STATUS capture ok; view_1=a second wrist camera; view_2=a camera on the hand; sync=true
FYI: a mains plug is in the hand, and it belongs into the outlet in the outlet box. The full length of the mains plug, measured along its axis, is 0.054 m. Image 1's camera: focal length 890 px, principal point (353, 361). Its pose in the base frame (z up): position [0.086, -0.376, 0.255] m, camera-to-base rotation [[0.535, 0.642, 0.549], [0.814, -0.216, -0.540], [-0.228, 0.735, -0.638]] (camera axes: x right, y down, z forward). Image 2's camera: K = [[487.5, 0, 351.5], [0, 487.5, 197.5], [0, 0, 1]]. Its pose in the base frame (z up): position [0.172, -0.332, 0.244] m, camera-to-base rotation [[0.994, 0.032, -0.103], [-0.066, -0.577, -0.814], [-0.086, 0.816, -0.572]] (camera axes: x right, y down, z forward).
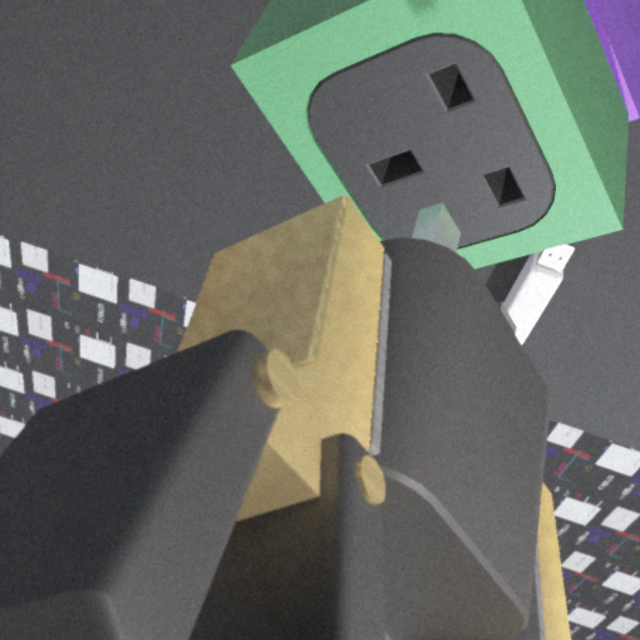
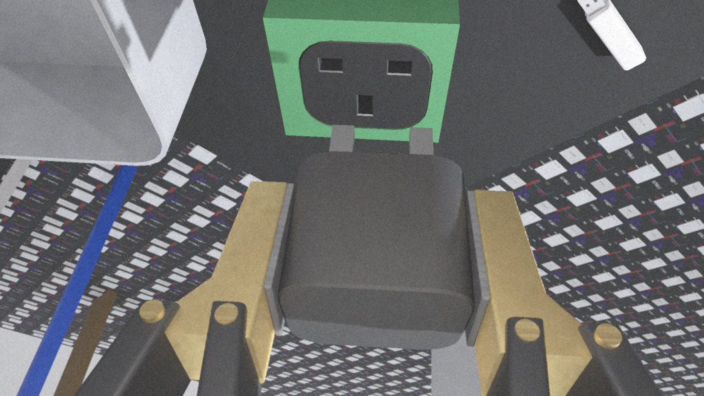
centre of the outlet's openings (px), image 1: (430, 156)
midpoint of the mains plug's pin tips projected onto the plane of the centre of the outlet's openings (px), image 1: (445, 185)
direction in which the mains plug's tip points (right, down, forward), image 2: [0.07, -0.82, 0.58]
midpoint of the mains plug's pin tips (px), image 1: (419, 283)
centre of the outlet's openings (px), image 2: (364, 89)
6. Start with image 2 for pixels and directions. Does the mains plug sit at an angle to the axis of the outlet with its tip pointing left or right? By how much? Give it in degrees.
left, 1°
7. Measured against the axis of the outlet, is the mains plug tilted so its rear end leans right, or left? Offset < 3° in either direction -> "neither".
neither
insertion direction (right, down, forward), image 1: [0.23, -0.74, 0.64]
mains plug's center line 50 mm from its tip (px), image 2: (374, 307)
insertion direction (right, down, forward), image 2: [0.09, -0.82, 0.57]
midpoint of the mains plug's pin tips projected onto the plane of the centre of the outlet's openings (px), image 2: (385, 91)
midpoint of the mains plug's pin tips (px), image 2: (381, 151)
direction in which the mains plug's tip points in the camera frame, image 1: [0.21, -0.75, 0.63]
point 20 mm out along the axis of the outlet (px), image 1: (410, 227)
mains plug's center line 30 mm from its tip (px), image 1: (384, 425)
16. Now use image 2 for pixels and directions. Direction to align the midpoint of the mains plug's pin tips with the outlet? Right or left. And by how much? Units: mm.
left, 7 mm
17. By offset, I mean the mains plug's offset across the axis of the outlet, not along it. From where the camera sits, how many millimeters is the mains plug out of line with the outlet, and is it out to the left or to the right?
7 mm, to the right
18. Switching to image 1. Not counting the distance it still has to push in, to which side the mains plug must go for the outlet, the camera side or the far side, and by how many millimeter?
To the camera side, 5 mm.
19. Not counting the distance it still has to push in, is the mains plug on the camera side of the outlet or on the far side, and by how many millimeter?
On the far side, 5 mm.
